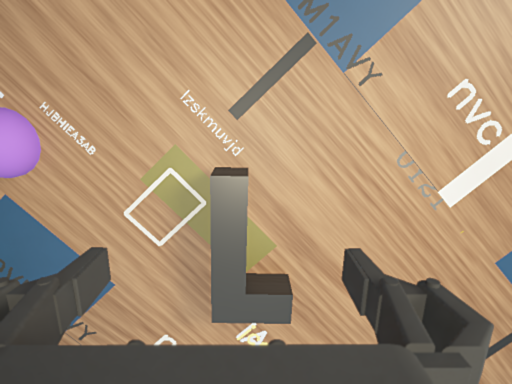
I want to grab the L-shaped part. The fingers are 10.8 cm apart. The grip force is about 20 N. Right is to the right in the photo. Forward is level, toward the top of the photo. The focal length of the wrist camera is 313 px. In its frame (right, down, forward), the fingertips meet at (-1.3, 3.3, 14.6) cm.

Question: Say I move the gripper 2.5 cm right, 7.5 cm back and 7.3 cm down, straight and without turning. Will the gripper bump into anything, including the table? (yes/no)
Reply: no

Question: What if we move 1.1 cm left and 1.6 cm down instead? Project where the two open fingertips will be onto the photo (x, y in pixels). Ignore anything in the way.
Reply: (100, 248) and (312, 249)

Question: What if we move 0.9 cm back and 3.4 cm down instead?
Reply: (137, 248) and (324, 249)

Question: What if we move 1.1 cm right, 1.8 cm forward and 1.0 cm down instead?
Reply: (137, 218) and (362, 220)

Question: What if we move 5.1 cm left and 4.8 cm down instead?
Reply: (58, 225) and (237, 226)
